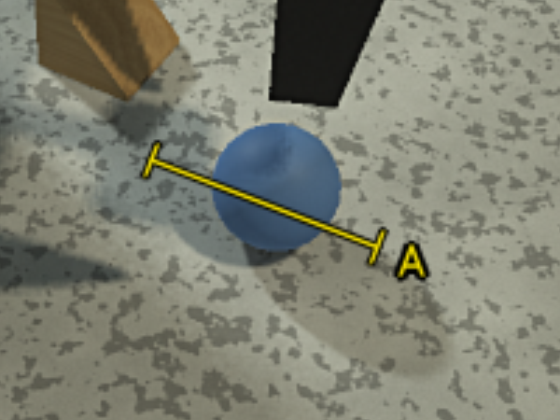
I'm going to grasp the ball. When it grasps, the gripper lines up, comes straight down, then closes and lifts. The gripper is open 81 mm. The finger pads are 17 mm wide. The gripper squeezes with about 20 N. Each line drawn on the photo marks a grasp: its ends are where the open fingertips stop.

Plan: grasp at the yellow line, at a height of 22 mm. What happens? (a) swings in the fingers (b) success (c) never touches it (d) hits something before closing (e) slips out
b
